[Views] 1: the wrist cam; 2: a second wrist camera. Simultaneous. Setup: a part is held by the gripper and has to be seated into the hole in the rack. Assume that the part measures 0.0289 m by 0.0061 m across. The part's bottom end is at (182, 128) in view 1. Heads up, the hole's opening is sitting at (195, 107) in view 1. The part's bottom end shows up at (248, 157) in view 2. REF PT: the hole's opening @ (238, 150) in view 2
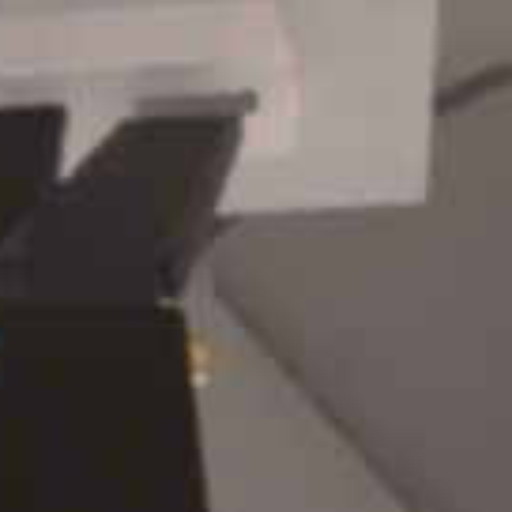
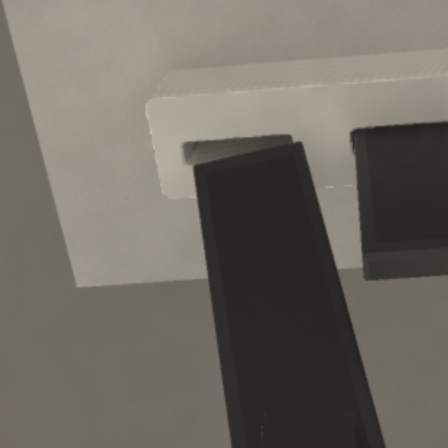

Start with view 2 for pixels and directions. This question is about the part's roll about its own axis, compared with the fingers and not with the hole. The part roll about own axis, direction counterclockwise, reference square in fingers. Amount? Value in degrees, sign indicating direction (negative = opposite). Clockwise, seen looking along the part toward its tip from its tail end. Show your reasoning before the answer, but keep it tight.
Across its tip, its midline runs from (197, 169) to (299, 146)
Square in the fingers, that would run from (196, 162) to (299, 152)
So it's rolled about 11° counterclockwise
Answer: 11
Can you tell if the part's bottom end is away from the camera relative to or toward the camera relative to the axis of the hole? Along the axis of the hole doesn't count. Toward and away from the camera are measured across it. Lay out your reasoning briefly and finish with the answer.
View 2: tip at (248, 157), hole at (238, 150)
View 1: tip at (182, 128), hole at (195, 107)
Let g be the gap along the axis, d the offset away from view 2's camera, and s the offset to the right in view 2
s ≈ 3.1 mm
In view 2 it looks 0.9 mm out along the axis: 0.4 g + 0.92 d - 0.02 s = 0.9
In view 1 it looks 4.3 mm out along the axis: 0.62 g - 0.72 d - 0.32 s = 4.3
Solving: g = 6.5 mm, d = -1.8 mm
Answer: toward
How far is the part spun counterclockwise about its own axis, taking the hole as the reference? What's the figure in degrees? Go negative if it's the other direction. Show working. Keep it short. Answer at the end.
Across its tip, its midline runs from (197, 169) to (299, 146)
Matched to the hole, that would run from (197, 167) to (299, 148)
So it's rolled about 3° counterclockwise
Answer: 3
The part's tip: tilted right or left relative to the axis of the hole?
left
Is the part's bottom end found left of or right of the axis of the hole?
right
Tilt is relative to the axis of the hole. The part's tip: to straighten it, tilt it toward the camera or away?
Away, by 20°.
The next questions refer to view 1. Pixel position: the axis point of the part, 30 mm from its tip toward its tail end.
(158, 164)
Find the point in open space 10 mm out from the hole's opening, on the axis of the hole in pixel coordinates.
(198, 135)
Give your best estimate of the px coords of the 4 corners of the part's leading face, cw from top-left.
(125, 121), (239, 117), (240, 135), (126, 138)
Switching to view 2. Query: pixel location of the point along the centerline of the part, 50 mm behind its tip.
(283, 323)
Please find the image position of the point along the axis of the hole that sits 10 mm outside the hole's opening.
(233, 165)
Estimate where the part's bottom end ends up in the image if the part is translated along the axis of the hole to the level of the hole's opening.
(251, 148)
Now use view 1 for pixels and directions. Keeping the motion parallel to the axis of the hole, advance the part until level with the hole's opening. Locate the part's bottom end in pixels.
(180, 110)
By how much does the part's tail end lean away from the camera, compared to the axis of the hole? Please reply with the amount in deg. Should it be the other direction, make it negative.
-26
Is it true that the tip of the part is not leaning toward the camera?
Yes
